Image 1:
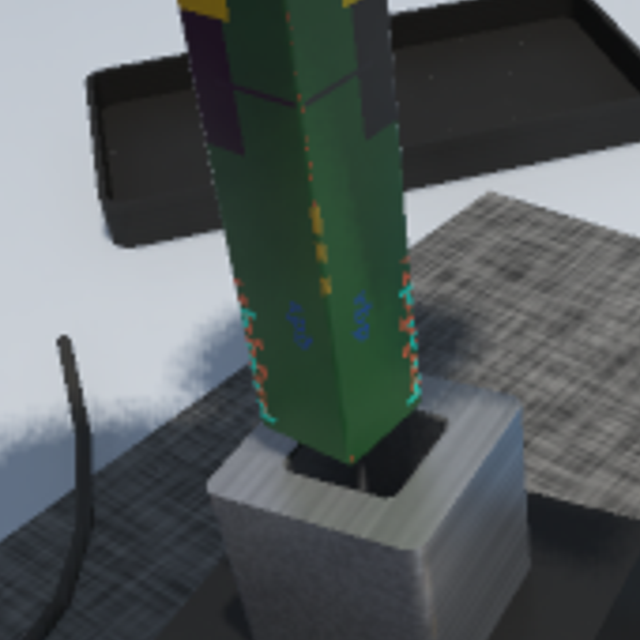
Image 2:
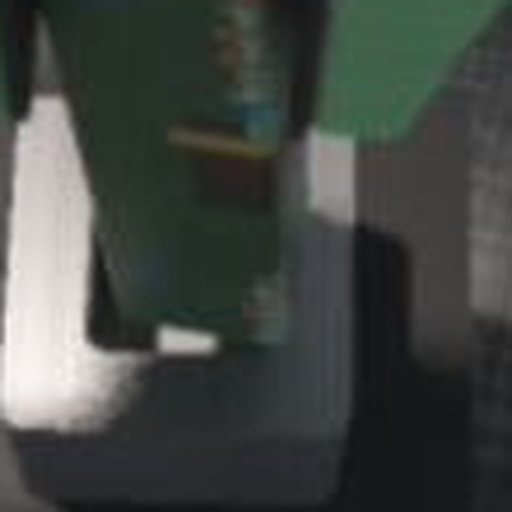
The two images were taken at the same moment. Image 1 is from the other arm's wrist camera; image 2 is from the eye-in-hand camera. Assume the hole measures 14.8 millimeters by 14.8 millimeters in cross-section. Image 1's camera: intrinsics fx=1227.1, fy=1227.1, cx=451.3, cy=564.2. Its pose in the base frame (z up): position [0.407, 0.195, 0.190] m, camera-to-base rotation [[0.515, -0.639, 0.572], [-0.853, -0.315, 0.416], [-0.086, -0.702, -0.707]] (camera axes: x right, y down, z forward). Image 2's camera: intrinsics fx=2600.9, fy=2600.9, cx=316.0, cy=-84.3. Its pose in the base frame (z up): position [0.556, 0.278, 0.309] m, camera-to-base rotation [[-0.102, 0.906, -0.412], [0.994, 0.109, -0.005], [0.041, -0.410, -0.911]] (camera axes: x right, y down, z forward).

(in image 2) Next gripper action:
Swing the held object's tail end 2 deg right, pivoting on its leading end. Twist it 9 deg counterclockwise, as seen from its tail end. Shift the held object 3 mm left. Then guide it straight in.
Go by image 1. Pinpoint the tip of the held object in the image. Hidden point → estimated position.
(343, 418)
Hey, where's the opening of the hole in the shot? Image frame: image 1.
(366, 443)
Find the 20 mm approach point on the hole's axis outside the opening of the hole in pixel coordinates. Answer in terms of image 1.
(341, 298)
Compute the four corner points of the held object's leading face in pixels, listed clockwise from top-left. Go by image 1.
(271, 428), (335, 375), (414, 408), (351, 465)
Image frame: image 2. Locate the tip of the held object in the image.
(216, 257)
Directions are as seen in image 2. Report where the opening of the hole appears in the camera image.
(181, 262)
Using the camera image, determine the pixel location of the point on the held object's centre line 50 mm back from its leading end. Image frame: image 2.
(188, 35)
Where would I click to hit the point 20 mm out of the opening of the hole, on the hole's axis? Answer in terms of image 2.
(179, 187)
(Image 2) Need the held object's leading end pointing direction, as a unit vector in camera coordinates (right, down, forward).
[0.00, 0.41, 0.91]
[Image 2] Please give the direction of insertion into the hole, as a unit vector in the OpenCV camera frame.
[-0.04, 0.41, 0.91]
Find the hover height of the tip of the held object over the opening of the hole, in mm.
3 mm
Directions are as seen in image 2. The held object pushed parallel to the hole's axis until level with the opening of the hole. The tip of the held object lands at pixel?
(216, 267)
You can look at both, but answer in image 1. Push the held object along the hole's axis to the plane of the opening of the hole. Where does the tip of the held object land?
(346, 436)
